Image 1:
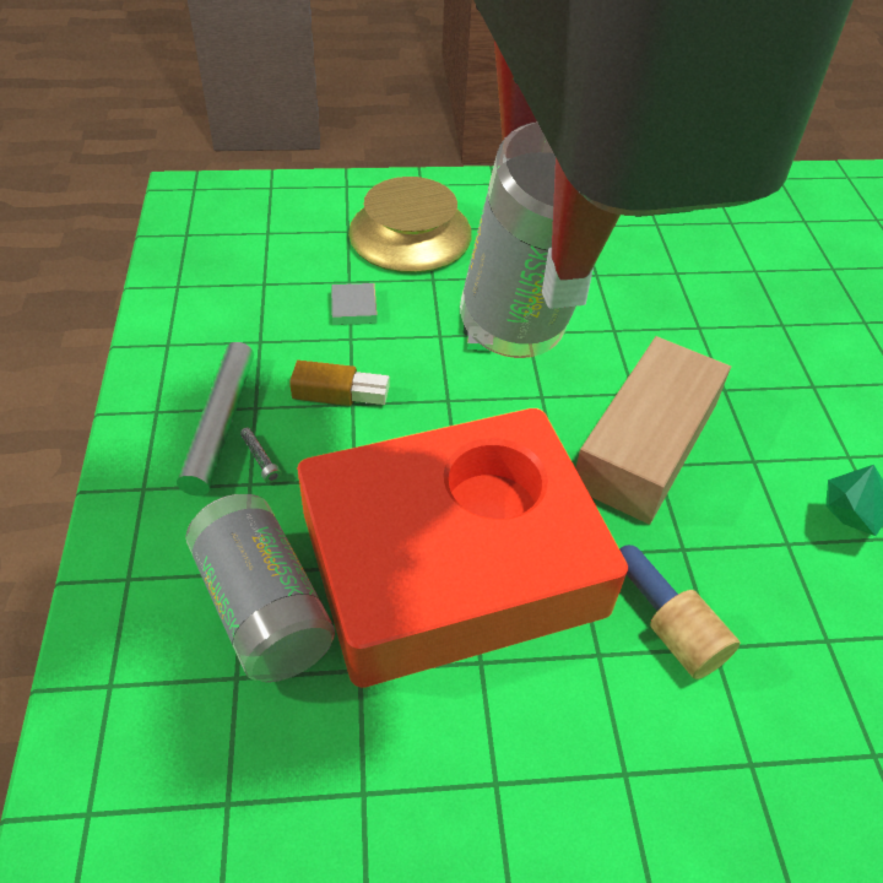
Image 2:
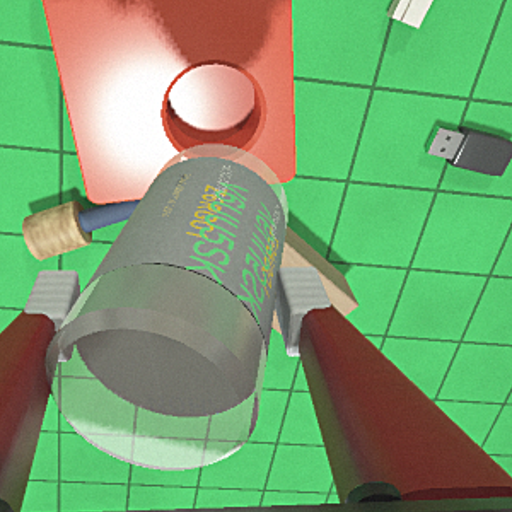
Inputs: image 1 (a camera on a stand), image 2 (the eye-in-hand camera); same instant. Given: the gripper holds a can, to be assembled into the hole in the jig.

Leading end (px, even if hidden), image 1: (512, 316)
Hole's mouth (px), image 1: (495, 477)
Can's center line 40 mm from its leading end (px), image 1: (543, 226)
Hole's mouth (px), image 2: (213, 114)
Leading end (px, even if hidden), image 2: (219, 205)
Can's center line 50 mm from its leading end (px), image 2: (166, 347)
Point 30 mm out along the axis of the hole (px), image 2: (219, 141)
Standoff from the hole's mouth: 83 mm
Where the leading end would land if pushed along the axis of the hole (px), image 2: (203, 107)
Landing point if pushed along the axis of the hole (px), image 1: (491, 486)

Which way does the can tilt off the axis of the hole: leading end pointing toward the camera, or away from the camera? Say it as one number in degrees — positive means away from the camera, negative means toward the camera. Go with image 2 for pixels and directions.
0

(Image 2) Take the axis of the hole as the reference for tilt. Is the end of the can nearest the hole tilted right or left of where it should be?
right

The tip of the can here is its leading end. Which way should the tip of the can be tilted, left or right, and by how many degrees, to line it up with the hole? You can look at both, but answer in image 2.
Left, 14 degrees

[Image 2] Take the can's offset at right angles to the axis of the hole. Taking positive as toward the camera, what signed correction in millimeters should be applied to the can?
-3 mm

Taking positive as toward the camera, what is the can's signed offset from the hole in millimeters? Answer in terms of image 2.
+3 mm

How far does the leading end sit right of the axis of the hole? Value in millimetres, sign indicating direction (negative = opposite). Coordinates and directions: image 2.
-3

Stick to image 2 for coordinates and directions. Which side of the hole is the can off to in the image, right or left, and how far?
Left, 3 mm
